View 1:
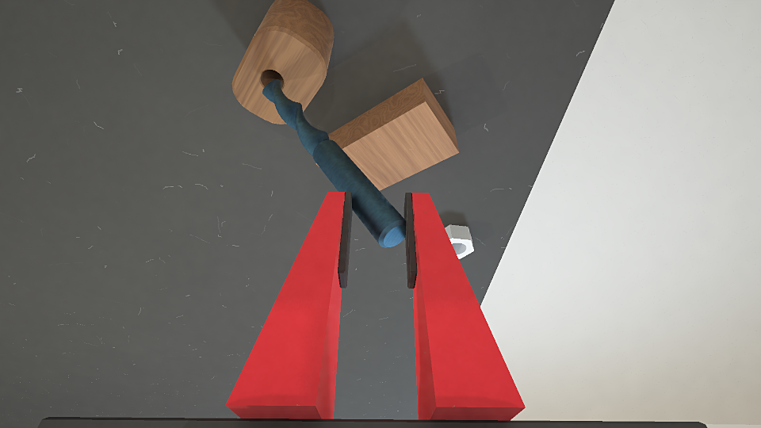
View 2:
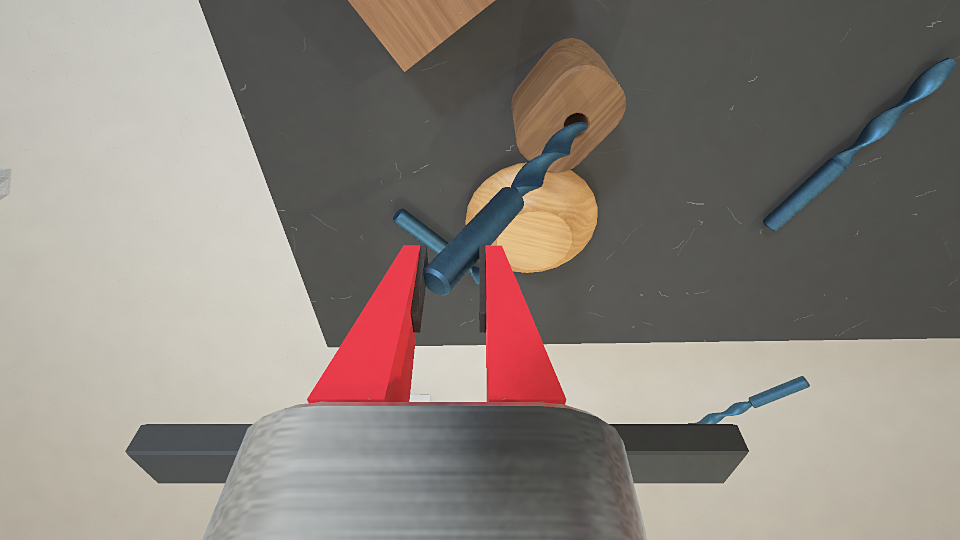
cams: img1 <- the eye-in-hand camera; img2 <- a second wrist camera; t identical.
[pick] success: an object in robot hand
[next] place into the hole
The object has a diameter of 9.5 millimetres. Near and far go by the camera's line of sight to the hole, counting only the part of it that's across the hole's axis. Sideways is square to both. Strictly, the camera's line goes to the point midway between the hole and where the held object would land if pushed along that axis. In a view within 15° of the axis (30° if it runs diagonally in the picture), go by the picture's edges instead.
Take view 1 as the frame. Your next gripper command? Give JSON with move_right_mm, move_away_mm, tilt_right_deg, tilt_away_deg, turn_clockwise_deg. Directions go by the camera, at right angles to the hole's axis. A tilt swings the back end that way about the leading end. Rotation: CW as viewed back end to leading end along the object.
{"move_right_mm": -0.7, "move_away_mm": -0.5, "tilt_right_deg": -25, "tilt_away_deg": 20, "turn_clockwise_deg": 0}
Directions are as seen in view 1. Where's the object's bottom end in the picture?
[271, 87]
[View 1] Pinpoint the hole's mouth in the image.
[271, 81]
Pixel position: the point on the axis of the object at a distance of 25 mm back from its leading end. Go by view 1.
[293, 112]
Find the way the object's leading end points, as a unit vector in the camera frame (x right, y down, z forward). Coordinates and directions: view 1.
[-0.51, -0.61, 0.60]
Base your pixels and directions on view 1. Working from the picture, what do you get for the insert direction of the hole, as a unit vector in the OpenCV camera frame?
[0.01, -0.75, 0.66]
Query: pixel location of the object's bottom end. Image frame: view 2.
[577, 127]
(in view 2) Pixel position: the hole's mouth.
[576, 125]
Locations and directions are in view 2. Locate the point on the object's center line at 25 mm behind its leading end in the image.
[550, 156]
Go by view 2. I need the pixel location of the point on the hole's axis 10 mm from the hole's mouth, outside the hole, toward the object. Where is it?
[580, 136]
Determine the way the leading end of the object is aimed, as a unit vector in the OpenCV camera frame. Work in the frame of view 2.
[0.52, -0.61, 0.60]
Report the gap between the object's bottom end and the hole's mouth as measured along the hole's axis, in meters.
0.0035
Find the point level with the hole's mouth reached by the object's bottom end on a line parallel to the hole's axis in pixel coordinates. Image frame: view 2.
[575, 123]
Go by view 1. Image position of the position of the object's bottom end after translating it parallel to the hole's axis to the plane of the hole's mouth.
[273, 82]
